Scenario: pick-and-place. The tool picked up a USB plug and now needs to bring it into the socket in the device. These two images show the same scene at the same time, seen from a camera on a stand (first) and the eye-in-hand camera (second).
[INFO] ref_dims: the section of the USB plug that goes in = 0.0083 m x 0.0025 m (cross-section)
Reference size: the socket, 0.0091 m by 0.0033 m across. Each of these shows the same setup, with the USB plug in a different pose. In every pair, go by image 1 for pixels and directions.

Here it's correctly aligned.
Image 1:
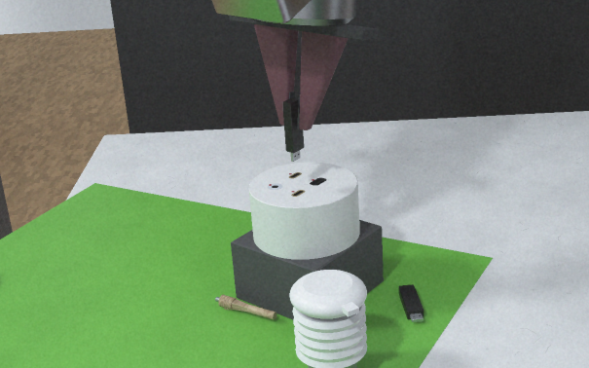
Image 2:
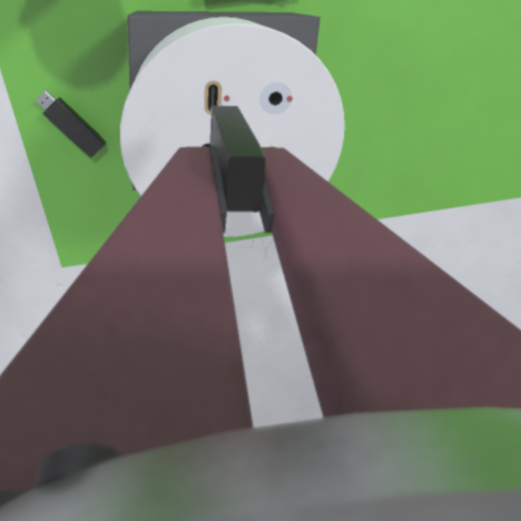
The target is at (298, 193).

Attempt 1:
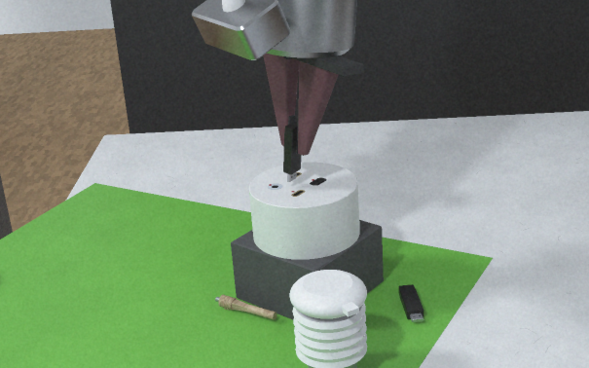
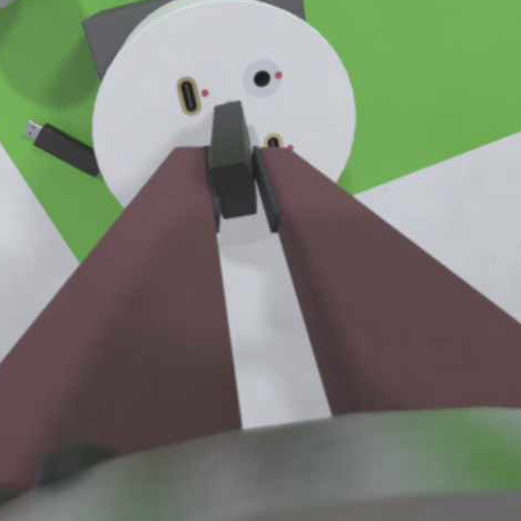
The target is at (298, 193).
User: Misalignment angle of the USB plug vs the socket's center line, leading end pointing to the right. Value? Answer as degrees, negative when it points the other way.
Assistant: -5

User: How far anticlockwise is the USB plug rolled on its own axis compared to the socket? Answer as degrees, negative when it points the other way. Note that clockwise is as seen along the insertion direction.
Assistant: 2

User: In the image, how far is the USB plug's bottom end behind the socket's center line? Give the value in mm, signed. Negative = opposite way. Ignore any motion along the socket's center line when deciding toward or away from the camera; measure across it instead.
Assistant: 11.1

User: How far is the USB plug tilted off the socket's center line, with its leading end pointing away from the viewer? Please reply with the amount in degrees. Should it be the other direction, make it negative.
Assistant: 5

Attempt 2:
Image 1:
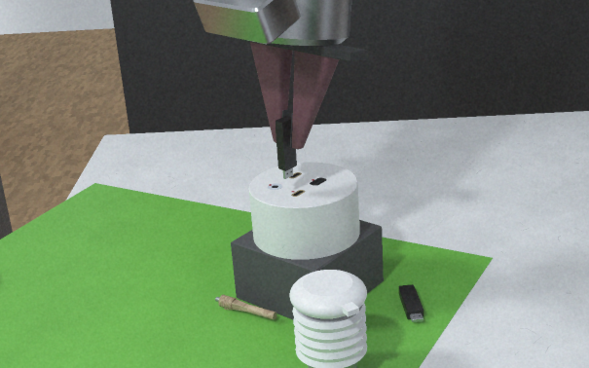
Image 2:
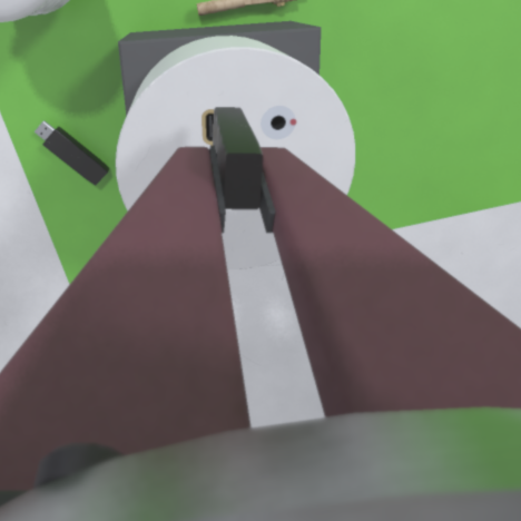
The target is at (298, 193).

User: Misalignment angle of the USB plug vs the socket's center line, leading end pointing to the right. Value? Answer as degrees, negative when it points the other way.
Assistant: 0

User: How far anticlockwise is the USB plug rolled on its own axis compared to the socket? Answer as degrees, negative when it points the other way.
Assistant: -5

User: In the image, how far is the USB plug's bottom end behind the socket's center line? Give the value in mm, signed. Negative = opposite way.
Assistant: -2.2

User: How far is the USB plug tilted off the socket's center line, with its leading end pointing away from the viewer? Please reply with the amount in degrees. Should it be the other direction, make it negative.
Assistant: 2

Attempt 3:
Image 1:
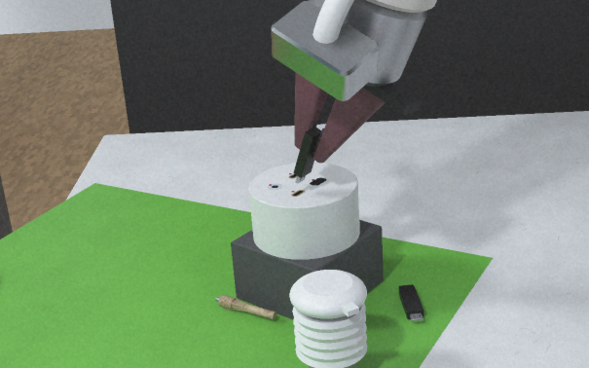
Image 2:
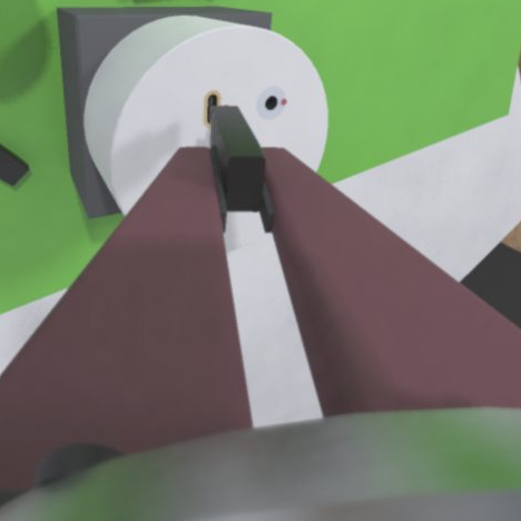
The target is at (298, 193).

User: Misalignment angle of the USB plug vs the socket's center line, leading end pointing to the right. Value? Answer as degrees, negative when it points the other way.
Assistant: -16

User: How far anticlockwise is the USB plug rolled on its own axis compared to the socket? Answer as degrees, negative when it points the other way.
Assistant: 0

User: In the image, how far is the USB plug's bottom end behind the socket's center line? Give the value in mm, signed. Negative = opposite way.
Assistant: -1.6

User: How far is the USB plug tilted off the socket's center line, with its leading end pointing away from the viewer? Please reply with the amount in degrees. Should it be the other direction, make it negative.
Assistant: 16
